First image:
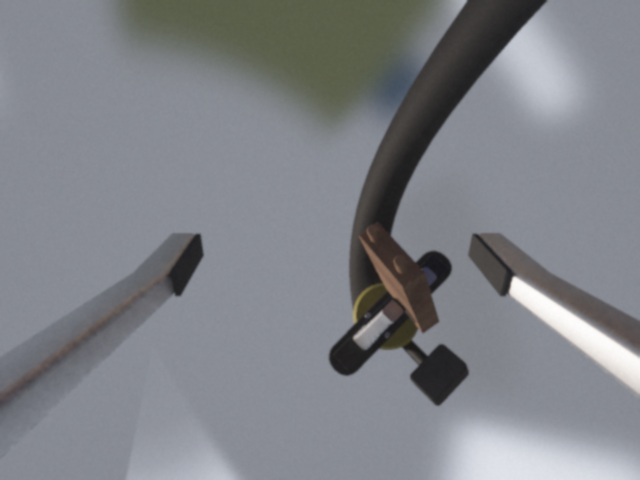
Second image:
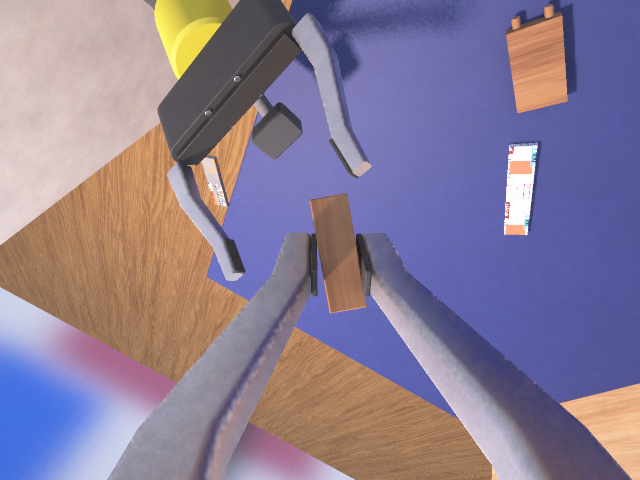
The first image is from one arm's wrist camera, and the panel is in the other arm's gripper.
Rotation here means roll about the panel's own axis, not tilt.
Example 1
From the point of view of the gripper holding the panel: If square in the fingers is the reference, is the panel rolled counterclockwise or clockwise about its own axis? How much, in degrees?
Counterclockwise, 10.3 degrees
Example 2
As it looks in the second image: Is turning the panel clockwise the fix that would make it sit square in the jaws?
Yes
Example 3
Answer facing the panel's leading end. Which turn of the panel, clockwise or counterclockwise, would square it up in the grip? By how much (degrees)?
Counterclockwise, 10.3 degrees
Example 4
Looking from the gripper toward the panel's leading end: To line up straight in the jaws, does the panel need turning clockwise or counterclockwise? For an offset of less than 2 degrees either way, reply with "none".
Clockwise
